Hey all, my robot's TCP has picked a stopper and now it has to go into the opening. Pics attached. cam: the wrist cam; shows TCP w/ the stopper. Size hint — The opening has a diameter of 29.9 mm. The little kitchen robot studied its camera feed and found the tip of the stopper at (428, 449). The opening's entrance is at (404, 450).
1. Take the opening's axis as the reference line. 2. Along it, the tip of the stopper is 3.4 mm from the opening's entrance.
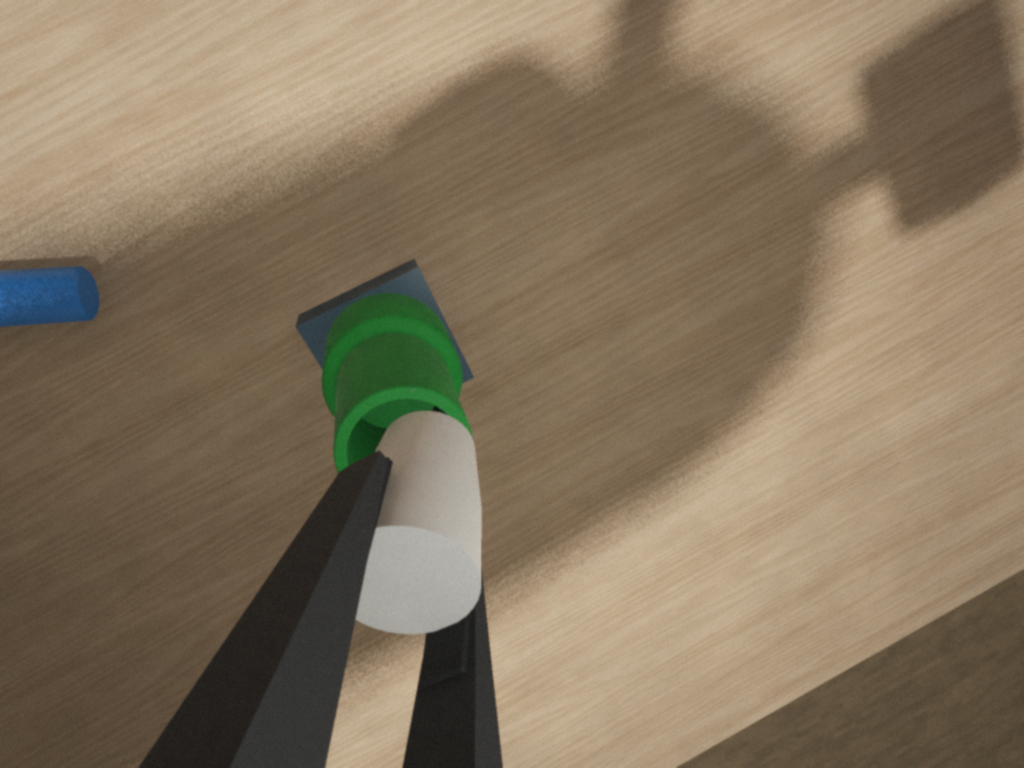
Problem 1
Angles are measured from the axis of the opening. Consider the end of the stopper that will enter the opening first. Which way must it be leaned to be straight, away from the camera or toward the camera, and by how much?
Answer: Away from the camera, 7°
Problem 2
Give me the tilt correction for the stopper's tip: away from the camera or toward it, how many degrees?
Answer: Away from the camera, 7°
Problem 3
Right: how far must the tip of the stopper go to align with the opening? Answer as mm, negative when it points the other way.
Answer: -6
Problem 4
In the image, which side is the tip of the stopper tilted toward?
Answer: Right
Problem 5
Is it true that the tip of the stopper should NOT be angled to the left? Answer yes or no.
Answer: no
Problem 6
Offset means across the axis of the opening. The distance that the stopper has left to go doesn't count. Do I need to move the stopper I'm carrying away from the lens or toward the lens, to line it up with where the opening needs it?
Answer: I need to move it away from the lens.
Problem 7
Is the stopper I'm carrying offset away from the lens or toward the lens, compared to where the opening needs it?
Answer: It's offset toward the lens.
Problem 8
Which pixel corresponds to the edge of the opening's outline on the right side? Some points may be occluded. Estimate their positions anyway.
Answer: (460, 439)
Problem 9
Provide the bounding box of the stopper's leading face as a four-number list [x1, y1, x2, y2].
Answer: [382, 410, 474, 485]
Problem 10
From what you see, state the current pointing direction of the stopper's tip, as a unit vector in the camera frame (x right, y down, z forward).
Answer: [0.00, -0.51, 0.86]
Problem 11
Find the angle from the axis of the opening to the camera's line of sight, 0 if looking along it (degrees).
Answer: 28
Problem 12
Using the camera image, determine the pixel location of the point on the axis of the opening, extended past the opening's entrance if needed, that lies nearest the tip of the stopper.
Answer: (405, 456)
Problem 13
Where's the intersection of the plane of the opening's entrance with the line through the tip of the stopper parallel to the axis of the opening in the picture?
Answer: (427, 443)
